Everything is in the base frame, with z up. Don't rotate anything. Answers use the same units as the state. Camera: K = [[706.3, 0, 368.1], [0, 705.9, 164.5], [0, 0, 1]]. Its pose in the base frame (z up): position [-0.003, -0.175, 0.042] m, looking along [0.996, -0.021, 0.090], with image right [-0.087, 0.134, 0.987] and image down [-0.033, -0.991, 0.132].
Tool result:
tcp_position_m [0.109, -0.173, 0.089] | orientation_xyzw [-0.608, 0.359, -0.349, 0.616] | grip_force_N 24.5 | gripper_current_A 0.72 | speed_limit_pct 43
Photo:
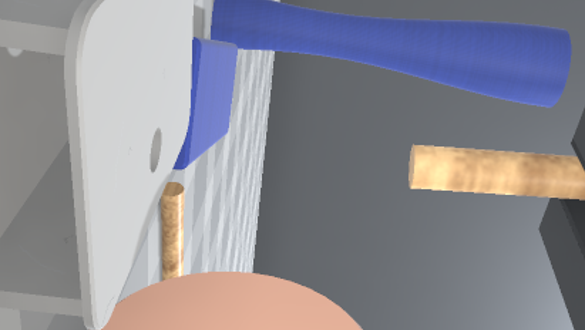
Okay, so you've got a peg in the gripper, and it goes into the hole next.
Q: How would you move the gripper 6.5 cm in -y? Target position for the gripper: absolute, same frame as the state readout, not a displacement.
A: [0.109, -0.238, 0.089]
